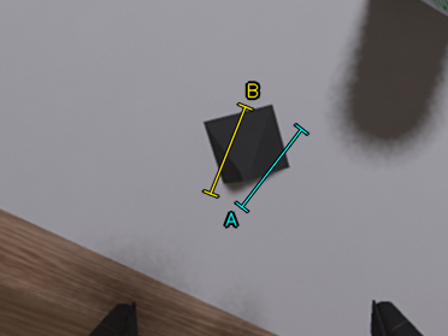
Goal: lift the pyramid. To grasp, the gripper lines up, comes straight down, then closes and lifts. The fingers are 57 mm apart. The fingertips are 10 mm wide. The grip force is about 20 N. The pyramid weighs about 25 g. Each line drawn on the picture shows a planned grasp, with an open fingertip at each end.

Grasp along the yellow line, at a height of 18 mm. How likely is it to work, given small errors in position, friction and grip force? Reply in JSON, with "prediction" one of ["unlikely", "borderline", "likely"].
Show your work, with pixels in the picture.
Open fingertips: (210, 193) and (245, 106)
Way in: clear.
The fingers overlap it by 17 mm from their tips.
They meet a corner or a slope.
That's too steep for friction to hold.
Answer: {"prediction": "unlikely"}
